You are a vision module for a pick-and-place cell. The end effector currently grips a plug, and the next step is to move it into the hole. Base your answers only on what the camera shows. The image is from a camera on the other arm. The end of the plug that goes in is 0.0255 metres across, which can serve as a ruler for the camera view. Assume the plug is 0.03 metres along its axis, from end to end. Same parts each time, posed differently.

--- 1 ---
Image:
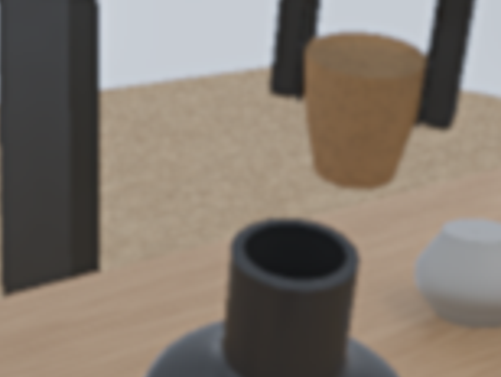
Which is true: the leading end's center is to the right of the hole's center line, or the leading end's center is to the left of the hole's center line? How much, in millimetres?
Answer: 11.7 mm right
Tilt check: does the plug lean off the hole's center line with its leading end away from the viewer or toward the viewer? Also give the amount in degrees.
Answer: 0°
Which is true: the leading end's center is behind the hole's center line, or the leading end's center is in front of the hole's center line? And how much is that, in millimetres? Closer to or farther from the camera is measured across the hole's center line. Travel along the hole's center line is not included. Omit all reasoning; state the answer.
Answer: 4.5 mm in front
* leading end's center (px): (354, 169)
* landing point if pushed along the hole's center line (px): (341, 266)
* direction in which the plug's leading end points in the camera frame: [-0.05, 0.91, 0.41]

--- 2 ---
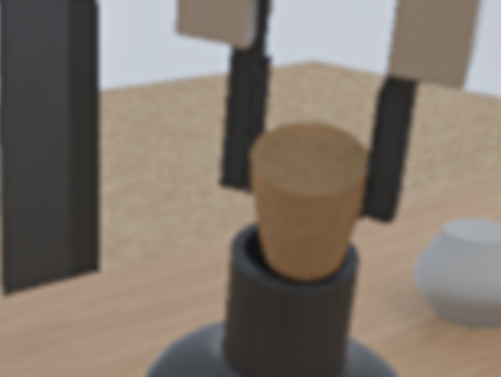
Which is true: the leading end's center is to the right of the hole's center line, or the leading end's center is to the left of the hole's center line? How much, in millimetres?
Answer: 2.3 mm right
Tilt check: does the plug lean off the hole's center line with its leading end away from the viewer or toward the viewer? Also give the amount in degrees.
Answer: 11° away
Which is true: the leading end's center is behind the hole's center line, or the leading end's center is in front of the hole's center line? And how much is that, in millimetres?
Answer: 2.7 mm in front
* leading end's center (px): (304, 250)
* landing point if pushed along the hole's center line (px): (303, 257)
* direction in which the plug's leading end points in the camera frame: [-0.01, 0.82, 0.57]
